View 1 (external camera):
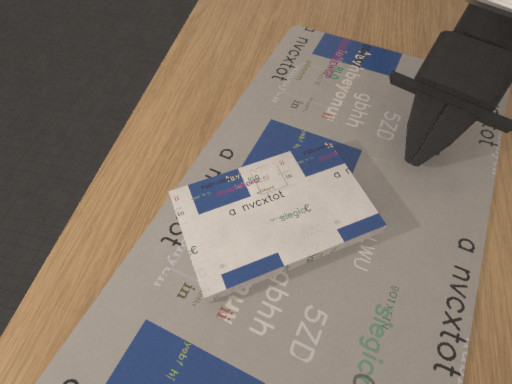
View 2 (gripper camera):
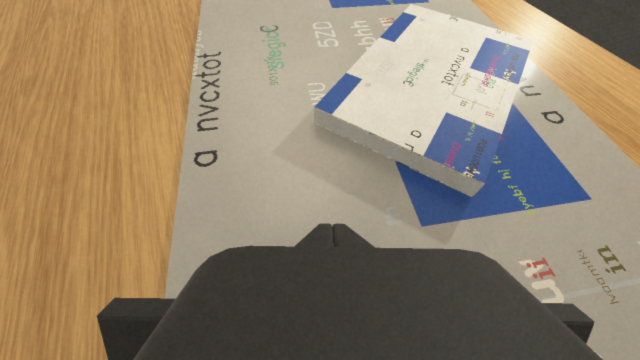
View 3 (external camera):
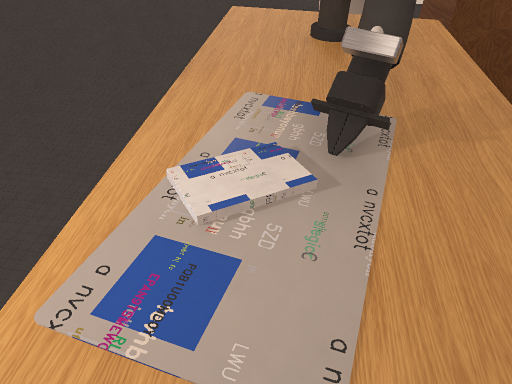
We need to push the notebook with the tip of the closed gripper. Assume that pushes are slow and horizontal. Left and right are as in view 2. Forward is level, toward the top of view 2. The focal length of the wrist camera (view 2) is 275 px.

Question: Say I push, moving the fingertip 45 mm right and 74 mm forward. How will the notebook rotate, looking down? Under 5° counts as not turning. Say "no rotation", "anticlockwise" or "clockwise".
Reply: no rotation
